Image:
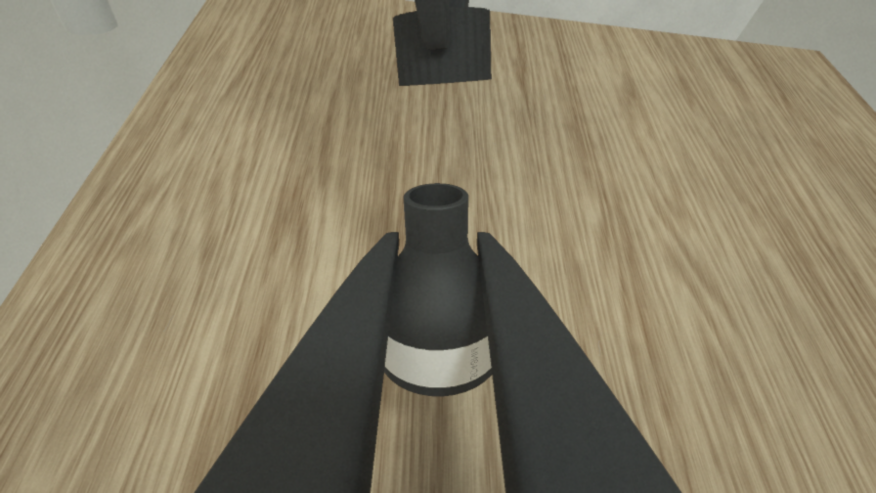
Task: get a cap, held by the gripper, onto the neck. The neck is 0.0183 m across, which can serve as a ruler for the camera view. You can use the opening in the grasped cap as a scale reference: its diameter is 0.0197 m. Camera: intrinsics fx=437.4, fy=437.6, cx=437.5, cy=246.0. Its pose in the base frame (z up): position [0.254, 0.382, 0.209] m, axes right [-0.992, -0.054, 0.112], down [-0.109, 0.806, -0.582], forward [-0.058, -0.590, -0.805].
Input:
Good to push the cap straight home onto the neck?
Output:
No. Tilt the cap's rear end 2.9 degrees to the right and 8.5 degrees nearer to the camera, pivoting on its leading end. Shift the cap 3.0 mm to the left and 13.7 mm nearer to the camera. Then push it straight on.
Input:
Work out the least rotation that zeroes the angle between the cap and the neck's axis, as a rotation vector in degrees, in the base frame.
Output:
[-8, -3, 0]
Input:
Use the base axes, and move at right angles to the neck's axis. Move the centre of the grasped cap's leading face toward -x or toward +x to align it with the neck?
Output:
+x
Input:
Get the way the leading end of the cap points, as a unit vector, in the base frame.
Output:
[-0.19, 0.53, -0.83]
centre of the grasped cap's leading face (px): [445, 82]
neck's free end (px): [435, 194]
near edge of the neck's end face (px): [435, 208]
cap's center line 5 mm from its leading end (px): [443, 63]
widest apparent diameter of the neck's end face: 65 px
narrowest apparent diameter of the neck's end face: 26 px
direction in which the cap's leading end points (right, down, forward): [0.07, 0.93, 0.36]
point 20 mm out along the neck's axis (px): [434, 122]
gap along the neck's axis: 27.4 mm
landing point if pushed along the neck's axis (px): [445, 176]
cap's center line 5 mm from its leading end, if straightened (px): [444, 63]
